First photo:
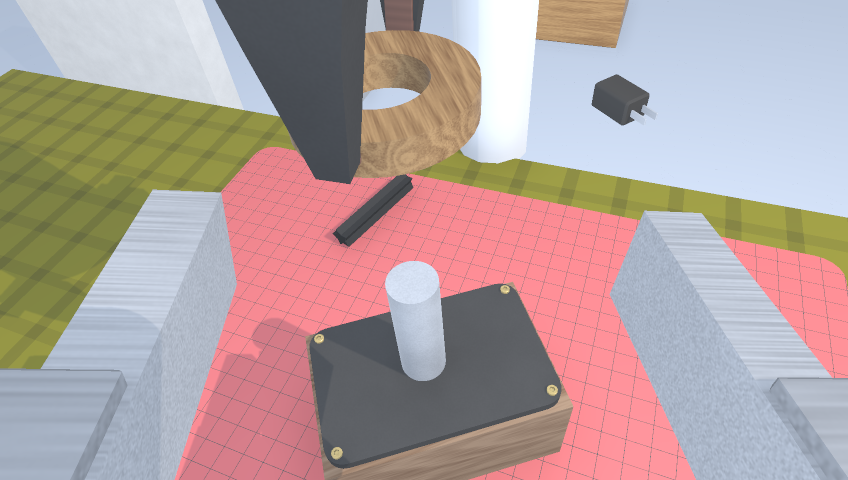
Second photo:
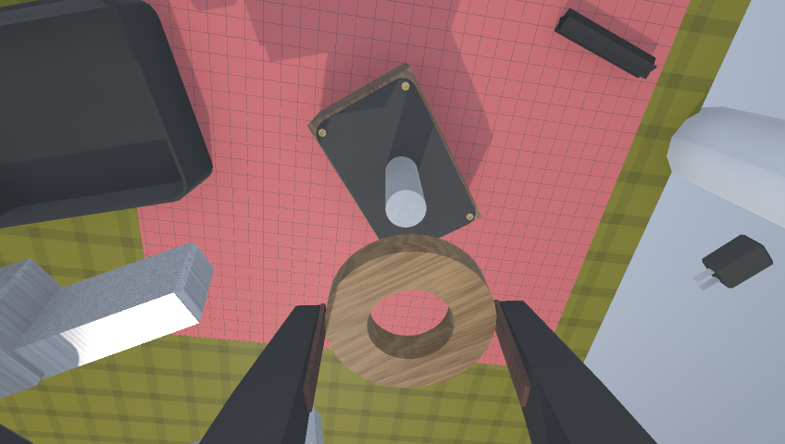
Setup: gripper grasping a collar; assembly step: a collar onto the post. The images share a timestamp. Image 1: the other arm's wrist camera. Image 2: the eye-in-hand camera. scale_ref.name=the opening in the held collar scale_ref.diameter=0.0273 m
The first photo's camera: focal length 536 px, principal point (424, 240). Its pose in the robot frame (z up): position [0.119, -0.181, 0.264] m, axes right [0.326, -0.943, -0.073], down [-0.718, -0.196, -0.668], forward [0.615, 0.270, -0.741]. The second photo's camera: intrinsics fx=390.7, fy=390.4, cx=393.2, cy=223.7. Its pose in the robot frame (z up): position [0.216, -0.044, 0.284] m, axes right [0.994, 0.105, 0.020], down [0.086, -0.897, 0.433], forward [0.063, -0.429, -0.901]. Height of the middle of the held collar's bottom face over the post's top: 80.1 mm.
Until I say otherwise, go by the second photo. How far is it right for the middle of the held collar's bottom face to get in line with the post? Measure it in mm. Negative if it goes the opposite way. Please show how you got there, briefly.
Leading end at (408, 304), post at (406, 209)
Gap along the axis ≈ 80.1 mm
Pushed straight on, it lands at (400, 209)
Its miss has a component of 5.6 px left
Scale that way ≈ 1.92 px/mm
Offset = 5.6 / 1.92 = 2.9 mm
=> 2.9
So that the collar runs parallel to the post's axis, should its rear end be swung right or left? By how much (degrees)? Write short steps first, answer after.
Leading end at (408, 304)
10 mm back along its center line: (410, 323)
If it were straight, that would be at (410, 323)
The difference has a component of 0.0 px left
At about 3.18 px/mm, that's 0.0 / 3.18 = 0.0 mm
Its rear end leans asin(0.0 / 10) = 0° that way
=> 0 deg
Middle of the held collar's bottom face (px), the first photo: (384, 114)
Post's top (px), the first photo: (412, 281)
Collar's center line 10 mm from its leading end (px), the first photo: (379, 83)
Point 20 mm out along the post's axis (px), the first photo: (407, 248)
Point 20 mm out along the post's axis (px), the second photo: (408, 225)
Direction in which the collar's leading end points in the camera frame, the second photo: [-0.02, -0.43, 0.90]
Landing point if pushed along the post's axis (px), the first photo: (410, 287)
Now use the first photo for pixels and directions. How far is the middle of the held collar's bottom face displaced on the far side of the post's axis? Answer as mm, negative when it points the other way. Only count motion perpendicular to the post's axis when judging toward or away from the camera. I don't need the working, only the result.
-2.8
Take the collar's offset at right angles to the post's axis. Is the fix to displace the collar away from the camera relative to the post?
Yes
